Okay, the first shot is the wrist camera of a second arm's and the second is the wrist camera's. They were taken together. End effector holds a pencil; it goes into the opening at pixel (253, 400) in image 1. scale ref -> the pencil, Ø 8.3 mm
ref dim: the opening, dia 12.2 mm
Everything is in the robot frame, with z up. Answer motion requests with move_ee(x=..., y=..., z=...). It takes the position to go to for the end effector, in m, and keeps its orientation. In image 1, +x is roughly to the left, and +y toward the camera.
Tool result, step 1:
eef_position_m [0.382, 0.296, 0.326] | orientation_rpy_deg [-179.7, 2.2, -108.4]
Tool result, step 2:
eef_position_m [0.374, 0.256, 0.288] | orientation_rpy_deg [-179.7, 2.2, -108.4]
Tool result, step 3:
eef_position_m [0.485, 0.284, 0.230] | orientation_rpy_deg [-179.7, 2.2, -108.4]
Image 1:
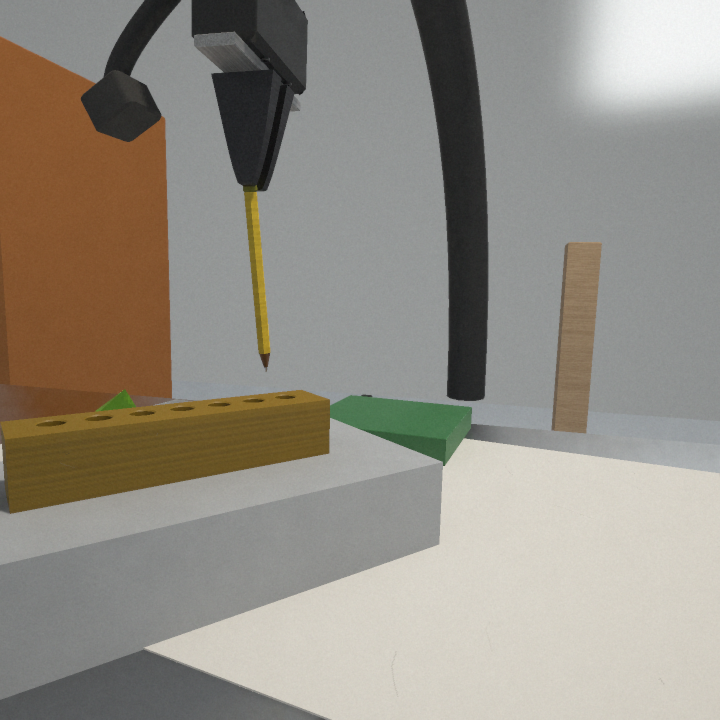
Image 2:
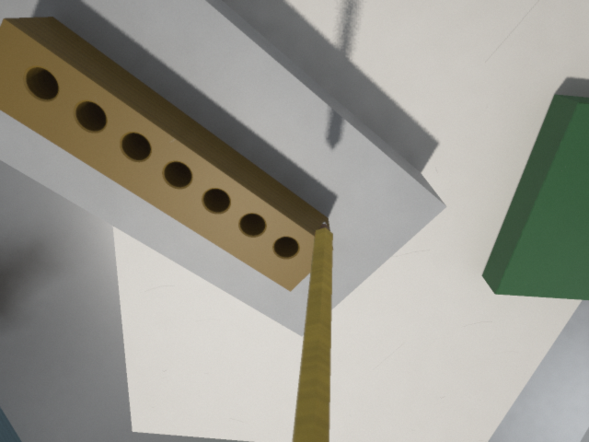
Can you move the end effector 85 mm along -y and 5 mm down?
move_ee(x=0.485, y=0.199, z=0.225)
